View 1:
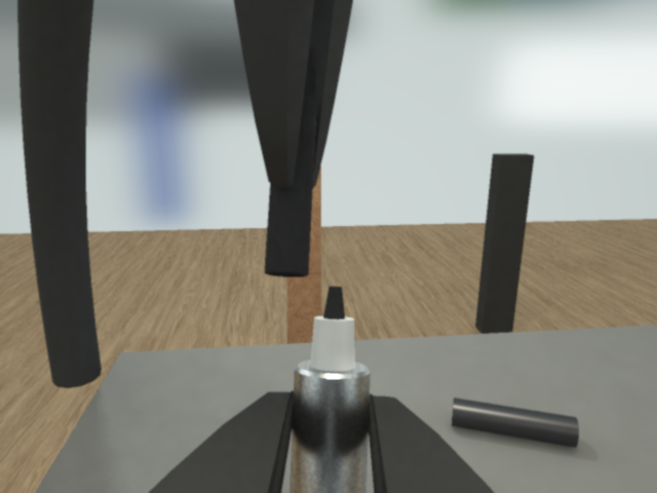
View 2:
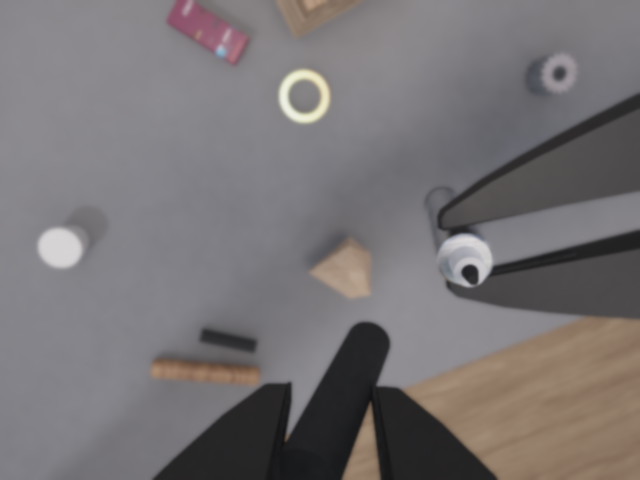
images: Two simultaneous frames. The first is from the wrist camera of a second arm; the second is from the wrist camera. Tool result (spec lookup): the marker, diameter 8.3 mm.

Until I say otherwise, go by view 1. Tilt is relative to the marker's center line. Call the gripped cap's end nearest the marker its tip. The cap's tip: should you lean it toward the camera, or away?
away
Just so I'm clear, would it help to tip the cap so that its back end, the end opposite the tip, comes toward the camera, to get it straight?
Yes
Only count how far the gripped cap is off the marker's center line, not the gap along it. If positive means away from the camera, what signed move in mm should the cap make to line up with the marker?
-26.9 mm
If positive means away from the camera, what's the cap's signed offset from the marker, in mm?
+26.9 mm
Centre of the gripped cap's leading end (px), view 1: (286, 274)
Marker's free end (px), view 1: (335, 286)
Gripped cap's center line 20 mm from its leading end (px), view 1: (290, 196)
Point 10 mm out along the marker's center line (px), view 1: (337, 233)
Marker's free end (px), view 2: (473, 280)
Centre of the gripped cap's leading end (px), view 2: (368, 341)
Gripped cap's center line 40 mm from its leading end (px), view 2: (316, 454)
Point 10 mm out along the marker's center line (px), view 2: (480, 297)
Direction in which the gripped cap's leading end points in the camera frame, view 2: [0.32, -0.28, 0.91]
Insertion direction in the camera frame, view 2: [0.17, -0.26, 0.95]
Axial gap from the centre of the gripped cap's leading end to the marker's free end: 1.1 mm
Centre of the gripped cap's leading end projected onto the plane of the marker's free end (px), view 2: (369, 338)
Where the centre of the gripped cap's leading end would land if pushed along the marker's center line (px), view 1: (286, 279)
